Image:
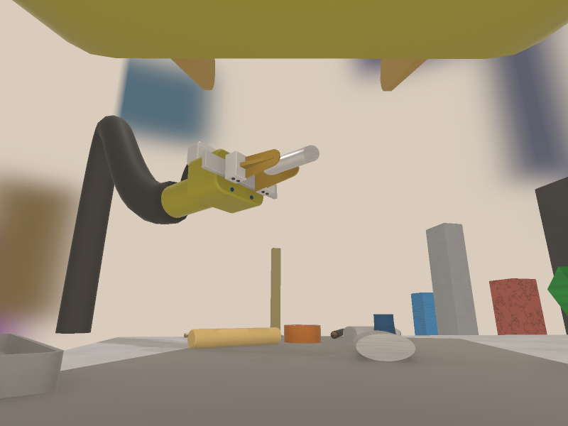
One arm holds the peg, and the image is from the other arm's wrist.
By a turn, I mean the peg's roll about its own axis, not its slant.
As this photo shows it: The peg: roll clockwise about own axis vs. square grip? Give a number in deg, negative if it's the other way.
-29
